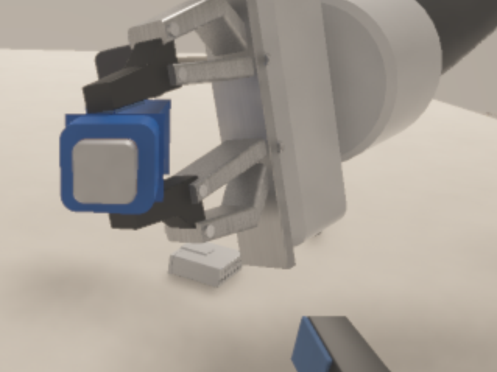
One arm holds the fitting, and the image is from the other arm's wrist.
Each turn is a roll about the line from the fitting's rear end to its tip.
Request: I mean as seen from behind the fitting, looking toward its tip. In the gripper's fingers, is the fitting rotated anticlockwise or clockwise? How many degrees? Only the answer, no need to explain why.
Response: 11° anticlockwise

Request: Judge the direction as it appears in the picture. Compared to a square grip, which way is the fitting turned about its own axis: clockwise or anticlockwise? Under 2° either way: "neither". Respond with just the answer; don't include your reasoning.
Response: clockwise
